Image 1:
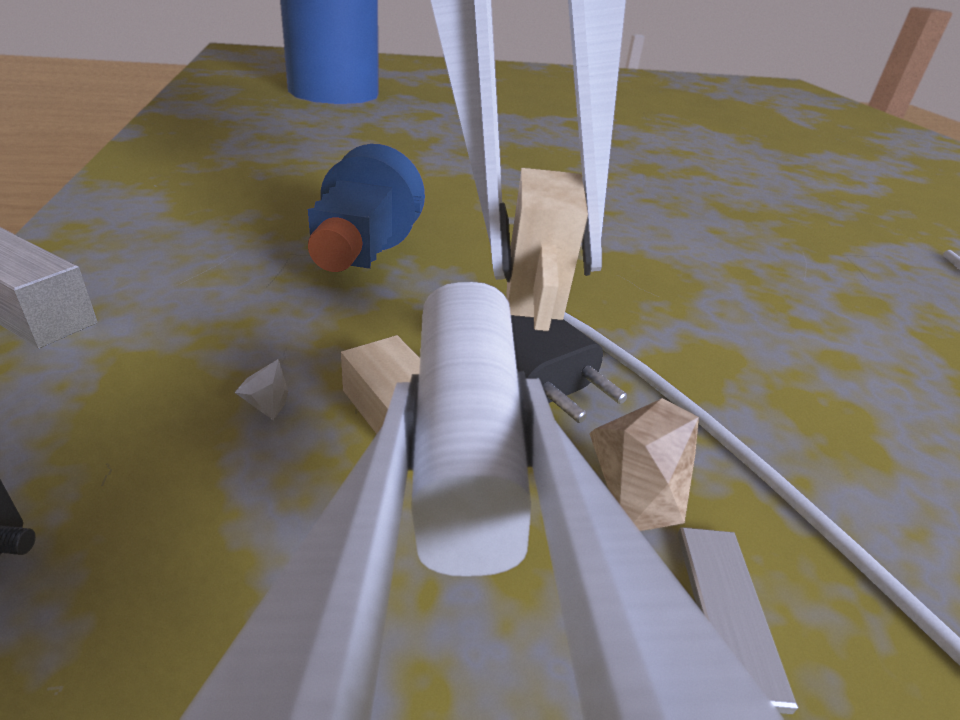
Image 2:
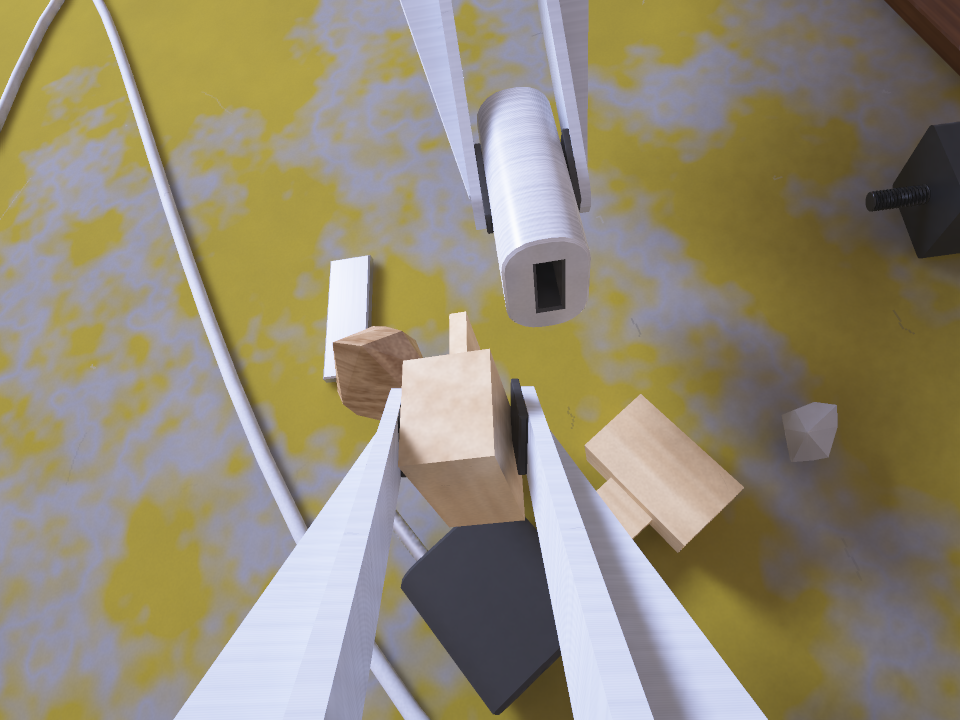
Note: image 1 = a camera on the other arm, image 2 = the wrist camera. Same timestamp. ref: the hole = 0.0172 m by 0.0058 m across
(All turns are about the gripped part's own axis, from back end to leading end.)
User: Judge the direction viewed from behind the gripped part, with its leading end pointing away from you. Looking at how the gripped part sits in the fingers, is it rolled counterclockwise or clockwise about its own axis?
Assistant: Counterclockwise

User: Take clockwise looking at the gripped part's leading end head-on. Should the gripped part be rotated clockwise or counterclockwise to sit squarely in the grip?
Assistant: Counterclockwise

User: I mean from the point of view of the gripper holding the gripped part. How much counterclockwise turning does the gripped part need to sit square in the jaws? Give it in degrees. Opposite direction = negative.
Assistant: -13

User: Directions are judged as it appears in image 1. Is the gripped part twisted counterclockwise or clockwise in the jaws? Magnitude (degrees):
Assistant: Clockwise, 13°
